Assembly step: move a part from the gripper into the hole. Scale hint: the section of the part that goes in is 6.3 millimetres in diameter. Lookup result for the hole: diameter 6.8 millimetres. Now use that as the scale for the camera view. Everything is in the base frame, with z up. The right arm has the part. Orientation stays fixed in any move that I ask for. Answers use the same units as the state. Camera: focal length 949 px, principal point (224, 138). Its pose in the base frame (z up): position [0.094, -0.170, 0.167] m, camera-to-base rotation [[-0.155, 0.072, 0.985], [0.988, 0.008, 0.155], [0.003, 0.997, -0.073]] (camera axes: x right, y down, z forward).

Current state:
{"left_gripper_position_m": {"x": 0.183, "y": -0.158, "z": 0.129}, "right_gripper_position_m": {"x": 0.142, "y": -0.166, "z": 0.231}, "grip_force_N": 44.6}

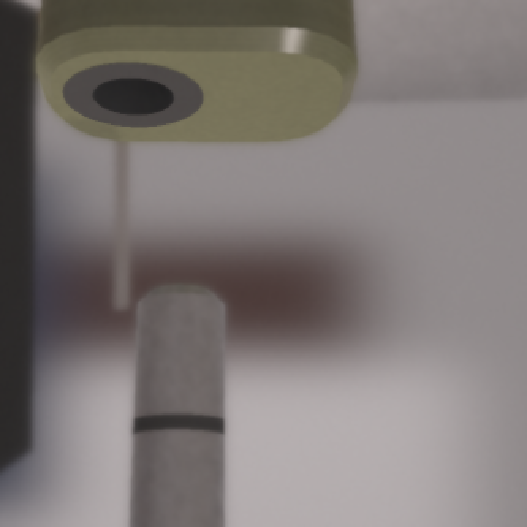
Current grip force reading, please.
44.6 N

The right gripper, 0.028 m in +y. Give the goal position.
{"x": 0.142, "y": -0.138, "z": 0.231}
